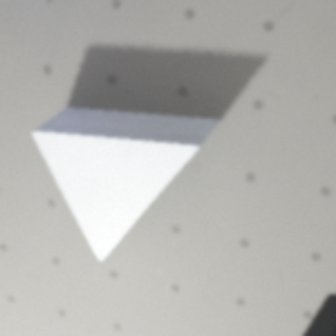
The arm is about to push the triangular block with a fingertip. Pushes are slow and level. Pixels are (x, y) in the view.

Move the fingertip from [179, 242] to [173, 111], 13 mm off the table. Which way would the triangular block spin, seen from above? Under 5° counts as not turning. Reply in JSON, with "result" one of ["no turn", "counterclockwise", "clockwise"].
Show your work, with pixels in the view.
In the view, it goes mostly up.
The center of mass is at [121, 167]. Projected to the push's height, it's at [124, 163].
The push's line passes right of the center of mass.
Pushing up, right of the center of mass, turns it counterclockwise.
Answer: {"result": "counterclockwise"}
